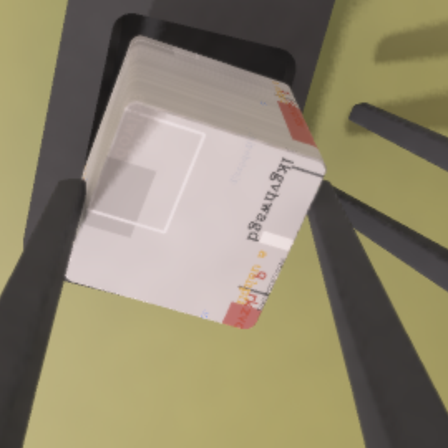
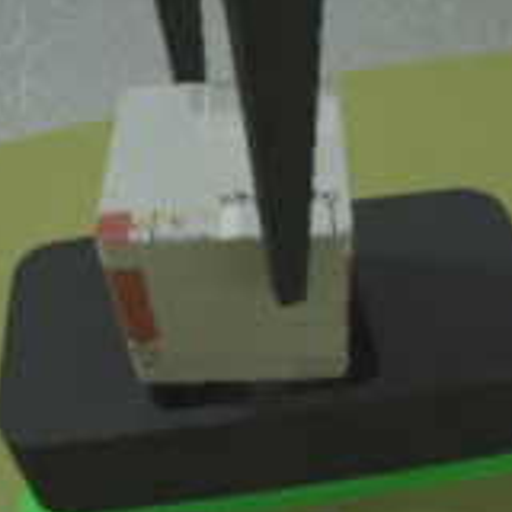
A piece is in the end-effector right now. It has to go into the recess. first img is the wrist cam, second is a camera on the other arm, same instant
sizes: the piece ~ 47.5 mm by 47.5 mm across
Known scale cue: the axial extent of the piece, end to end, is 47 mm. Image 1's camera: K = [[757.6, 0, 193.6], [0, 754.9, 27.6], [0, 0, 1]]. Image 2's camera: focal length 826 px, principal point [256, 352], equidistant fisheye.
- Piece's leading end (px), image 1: [185, 133]
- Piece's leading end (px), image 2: [242, 298]
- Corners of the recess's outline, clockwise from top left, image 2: [145, 259], [341, 232], [385, 380], [150, 413]
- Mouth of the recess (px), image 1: [187, 116]
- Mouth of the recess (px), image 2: [255, 314]
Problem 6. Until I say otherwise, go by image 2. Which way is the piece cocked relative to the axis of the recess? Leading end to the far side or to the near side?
Far side
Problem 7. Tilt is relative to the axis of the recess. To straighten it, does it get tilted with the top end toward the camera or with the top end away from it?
Top away
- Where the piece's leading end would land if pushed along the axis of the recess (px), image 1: [187, 124]
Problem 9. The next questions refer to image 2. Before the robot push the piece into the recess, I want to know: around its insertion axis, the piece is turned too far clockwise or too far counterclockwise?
Too far clockwise
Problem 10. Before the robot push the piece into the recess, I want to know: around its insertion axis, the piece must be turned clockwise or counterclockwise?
Counterclockwise
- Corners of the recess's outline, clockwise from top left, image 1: [116, 8], [301, 53], [254, 217], [82, 175]
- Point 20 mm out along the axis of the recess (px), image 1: [181, 144]
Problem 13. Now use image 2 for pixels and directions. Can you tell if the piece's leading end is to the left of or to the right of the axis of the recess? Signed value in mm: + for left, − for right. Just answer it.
2.5
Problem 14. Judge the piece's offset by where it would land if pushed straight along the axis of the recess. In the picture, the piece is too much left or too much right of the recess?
Too much left
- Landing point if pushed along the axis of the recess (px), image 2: [245, 317]
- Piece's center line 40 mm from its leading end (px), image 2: [228, 177]
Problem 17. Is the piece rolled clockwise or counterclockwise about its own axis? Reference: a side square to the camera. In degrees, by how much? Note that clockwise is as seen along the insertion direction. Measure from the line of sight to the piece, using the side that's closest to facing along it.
Clockwise, 6°
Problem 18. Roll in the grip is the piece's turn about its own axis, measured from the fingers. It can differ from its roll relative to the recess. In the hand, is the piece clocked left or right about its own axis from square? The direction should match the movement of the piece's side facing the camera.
Left
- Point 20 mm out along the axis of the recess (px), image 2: [248, 253]
